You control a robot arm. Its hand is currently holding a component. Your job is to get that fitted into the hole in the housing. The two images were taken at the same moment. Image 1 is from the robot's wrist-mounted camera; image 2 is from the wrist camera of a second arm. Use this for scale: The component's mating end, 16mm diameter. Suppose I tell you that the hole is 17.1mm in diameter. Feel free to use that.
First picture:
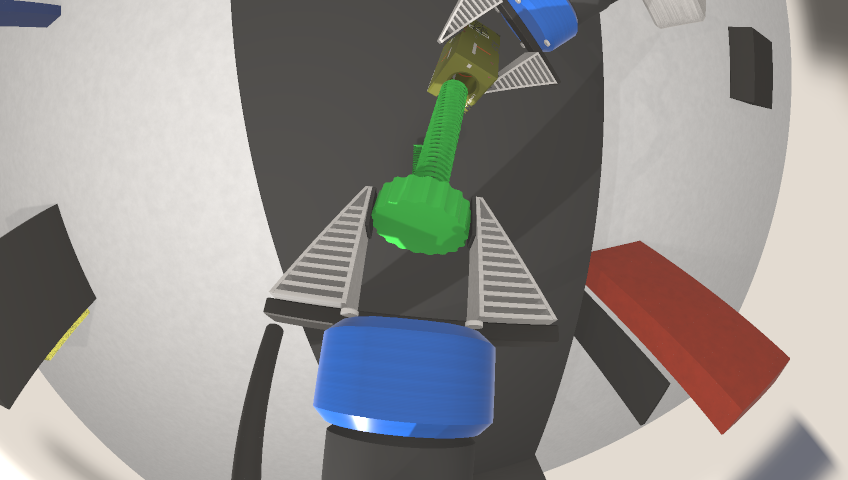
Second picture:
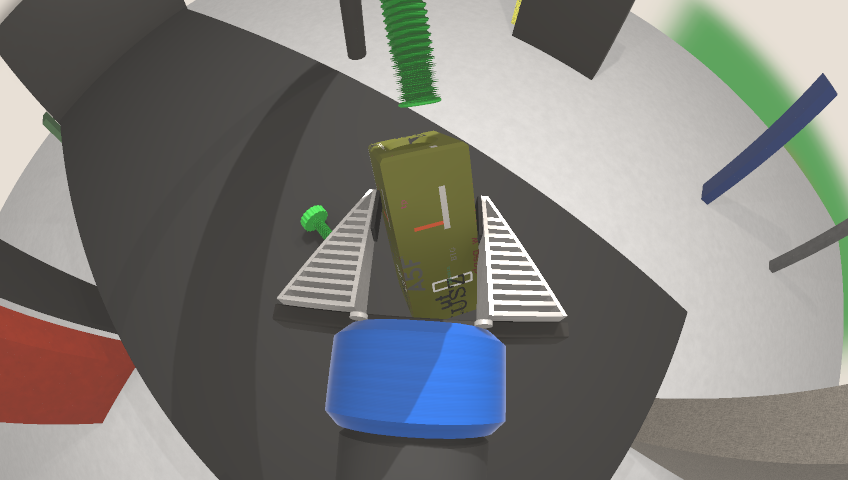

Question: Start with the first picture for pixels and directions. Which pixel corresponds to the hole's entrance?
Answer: (462, 85)
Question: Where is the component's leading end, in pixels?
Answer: (454, 90)
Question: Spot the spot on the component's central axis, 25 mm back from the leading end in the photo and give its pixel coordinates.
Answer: (447, 115)
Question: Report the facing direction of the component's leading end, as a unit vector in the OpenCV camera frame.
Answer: [0.20, -0.85, 0.48]
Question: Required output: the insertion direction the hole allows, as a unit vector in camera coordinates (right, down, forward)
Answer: [0.20, -0.85, 0.48]
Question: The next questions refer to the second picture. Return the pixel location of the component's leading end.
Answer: (420, 104)
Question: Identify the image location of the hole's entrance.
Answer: (409, 143)
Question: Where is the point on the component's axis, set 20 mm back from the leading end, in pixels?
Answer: (411, 49)
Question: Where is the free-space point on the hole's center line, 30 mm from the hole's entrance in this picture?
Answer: (395, 63)
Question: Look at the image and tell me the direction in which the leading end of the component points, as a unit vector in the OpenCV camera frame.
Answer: [0.15, 0.87, 0.47]
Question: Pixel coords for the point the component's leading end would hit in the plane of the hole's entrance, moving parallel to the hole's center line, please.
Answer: (426, 141)
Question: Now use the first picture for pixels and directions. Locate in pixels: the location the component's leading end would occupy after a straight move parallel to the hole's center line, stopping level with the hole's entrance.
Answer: (457, 78)
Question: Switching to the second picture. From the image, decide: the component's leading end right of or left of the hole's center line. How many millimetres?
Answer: 6.0 mm right
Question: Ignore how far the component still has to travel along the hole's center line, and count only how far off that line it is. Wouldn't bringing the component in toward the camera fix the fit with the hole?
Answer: No
